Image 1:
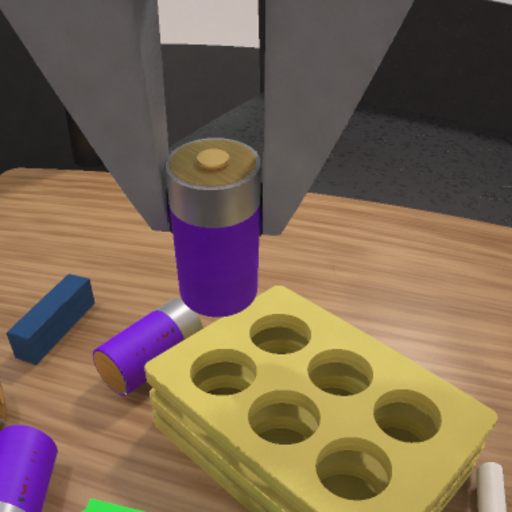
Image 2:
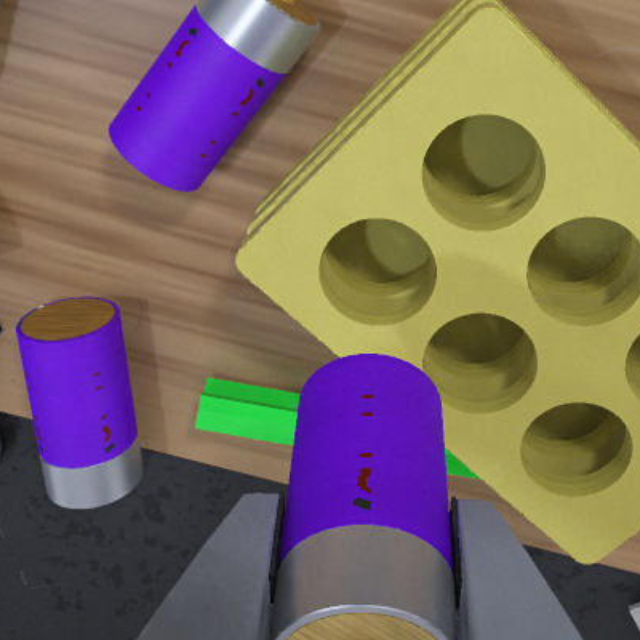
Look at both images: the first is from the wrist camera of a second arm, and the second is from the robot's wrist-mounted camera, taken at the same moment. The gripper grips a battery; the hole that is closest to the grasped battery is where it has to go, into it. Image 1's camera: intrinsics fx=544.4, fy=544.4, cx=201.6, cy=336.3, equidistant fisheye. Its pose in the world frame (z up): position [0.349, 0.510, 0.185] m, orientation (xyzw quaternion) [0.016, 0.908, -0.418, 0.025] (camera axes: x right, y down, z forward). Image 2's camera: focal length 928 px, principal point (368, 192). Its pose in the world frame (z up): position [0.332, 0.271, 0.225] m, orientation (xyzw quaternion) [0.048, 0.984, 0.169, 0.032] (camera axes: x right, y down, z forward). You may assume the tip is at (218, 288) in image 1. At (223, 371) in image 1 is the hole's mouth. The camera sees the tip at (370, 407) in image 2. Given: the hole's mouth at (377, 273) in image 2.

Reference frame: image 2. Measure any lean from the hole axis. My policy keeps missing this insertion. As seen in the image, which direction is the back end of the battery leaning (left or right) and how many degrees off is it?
Right, 2 degrees
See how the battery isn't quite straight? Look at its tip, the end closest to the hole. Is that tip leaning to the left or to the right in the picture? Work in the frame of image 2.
Left
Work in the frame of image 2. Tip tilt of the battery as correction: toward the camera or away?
As correction, the tip should be tilted 10° away from the camera.
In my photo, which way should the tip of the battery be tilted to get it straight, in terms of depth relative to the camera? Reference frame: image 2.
Away from the camera
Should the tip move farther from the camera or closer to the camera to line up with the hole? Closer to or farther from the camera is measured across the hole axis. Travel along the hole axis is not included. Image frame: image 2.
Closer
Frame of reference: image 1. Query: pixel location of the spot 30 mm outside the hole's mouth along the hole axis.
(220, 310)
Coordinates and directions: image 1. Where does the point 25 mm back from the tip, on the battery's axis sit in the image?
(216, 230)
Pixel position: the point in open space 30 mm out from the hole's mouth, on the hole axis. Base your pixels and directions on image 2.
(371, 337)
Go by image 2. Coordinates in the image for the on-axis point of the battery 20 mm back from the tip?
(367, 494)
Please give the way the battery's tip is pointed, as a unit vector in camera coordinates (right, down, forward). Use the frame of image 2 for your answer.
[0.02, -0.50, 0.86]
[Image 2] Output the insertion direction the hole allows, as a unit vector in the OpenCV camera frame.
[0.05, -0.34, 0.94]
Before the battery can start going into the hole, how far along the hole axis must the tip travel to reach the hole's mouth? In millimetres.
44 mm
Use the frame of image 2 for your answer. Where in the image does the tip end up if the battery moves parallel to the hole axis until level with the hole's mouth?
(378, 298)
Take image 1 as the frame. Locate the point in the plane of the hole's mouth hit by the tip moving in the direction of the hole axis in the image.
(223, 382)
